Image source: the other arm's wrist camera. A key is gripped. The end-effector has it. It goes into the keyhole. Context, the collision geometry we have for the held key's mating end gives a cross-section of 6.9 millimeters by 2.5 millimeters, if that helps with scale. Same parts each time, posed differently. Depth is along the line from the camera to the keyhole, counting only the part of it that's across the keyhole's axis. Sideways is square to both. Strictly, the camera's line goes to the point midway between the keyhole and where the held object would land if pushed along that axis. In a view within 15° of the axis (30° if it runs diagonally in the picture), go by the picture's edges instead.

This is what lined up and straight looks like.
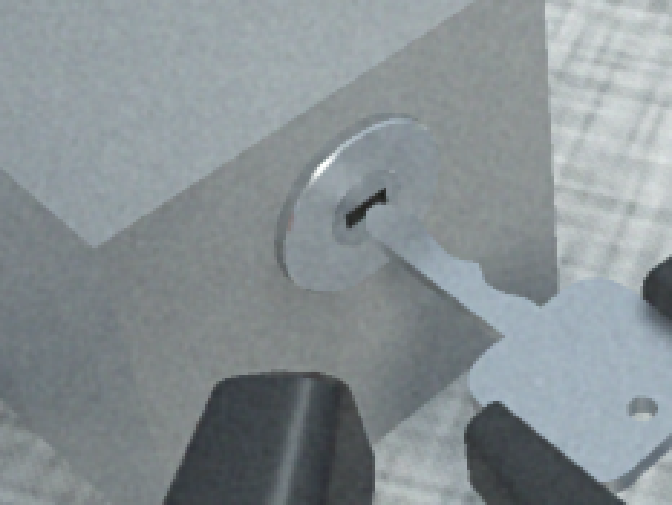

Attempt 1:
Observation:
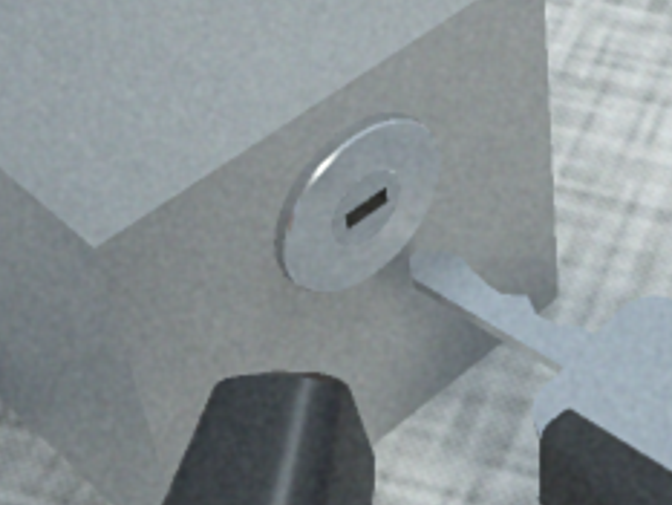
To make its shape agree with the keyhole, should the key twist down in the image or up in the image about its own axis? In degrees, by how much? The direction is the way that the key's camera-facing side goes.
up, 3.7 deg
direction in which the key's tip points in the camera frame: [-0.80, -0.38, 0.46]
